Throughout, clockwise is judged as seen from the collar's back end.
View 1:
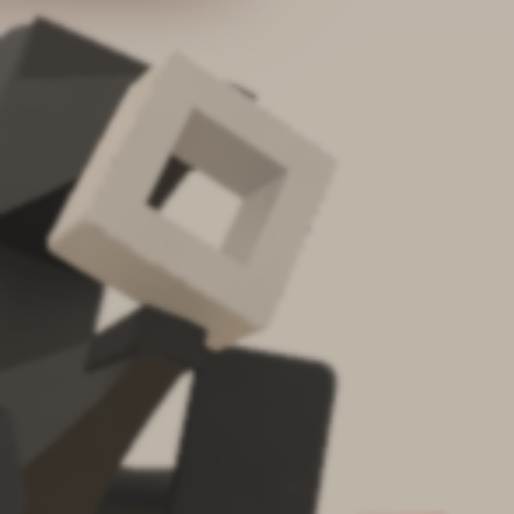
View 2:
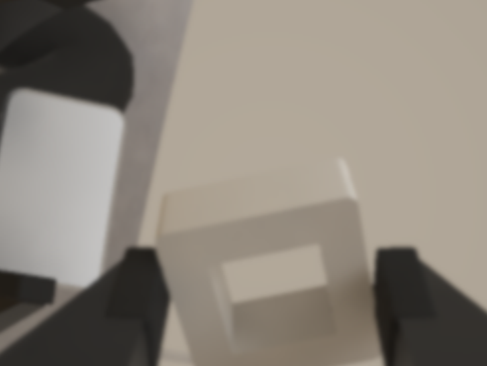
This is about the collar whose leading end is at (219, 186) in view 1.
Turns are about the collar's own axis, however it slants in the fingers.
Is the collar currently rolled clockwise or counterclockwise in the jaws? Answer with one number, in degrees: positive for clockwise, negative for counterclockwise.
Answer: -12
